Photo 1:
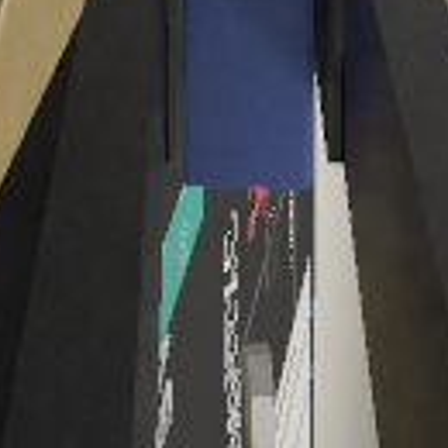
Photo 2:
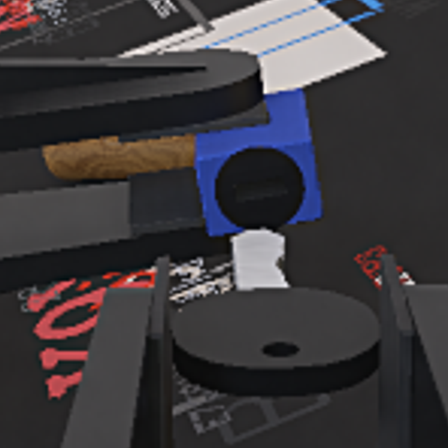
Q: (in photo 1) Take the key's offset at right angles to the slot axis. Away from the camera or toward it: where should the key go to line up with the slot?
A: Away from it

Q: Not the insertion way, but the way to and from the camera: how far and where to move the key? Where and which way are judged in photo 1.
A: 0.7 mm farther from the camera

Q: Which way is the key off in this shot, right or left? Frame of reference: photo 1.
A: It's off to the right.

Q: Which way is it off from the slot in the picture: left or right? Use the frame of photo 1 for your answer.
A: Right
